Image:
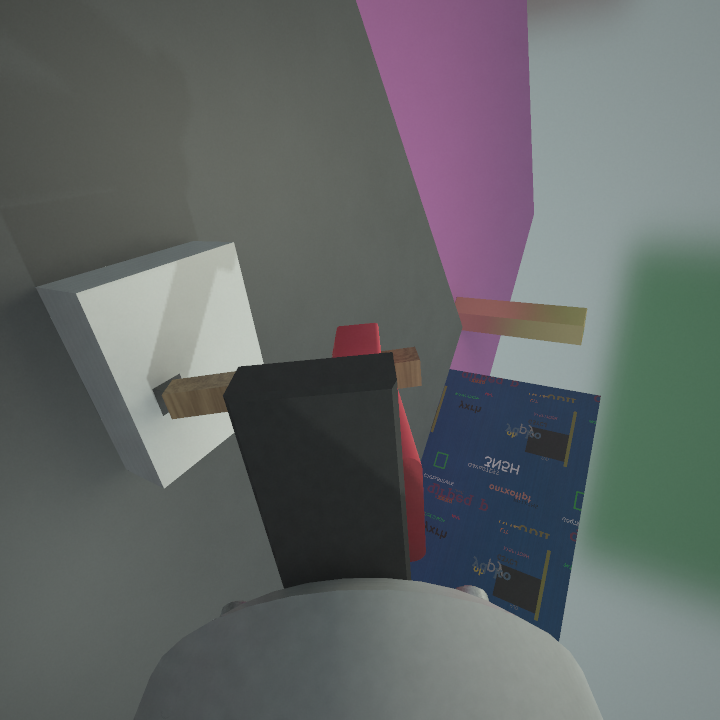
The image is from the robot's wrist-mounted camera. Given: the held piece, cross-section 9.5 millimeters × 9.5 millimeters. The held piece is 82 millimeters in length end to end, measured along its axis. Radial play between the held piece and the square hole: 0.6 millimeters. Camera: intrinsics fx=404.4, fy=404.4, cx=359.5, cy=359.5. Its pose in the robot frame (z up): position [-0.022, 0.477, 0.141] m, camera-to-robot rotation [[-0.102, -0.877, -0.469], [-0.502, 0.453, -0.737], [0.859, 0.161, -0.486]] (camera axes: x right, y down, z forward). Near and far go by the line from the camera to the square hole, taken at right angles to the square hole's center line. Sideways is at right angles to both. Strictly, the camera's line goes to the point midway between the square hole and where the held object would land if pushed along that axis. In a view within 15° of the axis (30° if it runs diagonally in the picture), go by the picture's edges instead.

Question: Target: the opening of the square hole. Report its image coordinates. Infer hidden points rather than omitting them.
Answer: (171, 394)
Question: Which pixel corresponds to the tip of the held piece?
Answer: (172, 399)
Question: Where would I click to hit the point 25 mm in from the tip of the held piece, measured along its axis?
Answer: (247, 389)
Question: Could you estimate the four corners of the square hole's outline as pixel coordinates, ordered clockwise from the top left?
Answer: (152, 389), (179, 373), (189, 399), (163, 416)
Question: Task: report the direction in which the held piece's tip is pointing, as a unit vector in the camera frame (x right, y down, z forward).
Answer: [-0.99, 0.13, 0.01]
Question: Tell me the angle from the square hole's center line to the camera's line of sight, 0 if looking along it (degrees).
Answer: 37.9
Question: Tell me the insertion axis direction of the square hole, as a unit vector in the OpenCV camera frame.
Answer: [-0.86, -0.16, 0.49]
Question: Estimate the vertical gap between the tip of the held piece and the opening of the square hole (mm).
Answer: 3
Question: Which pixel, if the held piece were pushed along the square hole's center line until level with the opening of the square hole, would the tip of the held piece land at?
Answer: (166, 397)
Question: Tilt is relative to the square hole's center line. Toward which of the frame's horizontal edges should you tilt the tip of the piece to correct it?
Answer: Toward the top edge
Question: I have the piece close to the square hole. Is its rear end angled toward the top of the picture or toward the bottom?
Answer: Top
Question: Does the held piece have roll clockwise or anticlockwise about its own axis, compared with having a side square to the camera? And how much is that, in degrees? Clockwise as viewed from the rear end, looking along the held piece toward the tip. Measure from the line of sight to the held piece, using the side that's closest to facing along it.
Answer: 29.7° anticlockwise
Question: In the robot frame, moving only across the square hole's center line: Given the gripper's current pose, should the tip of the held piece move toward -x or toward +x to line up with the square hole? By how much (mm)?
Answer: 0 mm
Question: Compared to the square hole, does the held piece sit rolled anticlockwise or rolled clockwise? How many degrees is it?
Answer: 0.2° anticlockwise
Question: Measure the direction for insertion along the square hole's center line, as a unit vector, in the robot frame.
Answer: [0.00, 0.00, -1.00]
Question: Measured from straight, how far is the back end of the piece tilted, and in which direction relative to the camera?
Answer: 22.9°, away from the camera
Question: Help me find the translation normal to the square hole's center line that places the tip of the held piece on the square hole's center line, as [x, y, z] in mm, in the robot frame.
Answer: [0.0, -1.9, 0.0]
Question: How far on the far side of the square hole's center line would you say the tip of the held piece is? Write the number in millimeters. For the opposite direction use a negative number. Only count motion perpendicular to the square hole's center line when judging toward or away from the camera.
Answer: -1
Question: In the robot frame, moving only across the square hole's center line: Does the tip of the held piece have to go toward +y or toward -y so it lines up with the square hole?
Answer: -y
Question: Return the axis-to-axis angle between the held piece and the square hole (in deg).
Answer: 33.2
